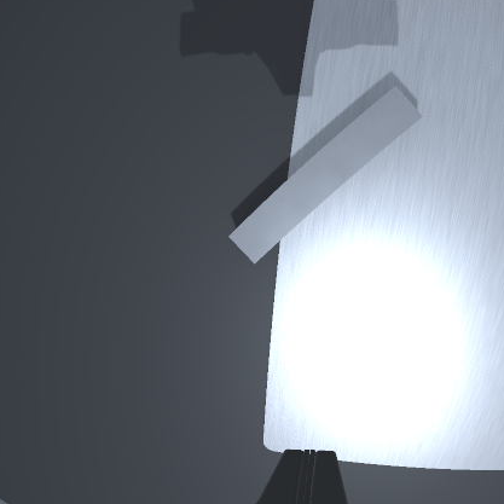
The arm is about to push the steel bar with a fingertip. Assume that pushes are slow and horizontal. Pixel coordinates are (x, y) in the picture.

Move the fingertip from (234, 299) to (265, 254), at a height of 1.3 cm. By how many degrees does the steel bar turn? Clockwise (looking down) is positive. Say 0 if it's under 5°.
0
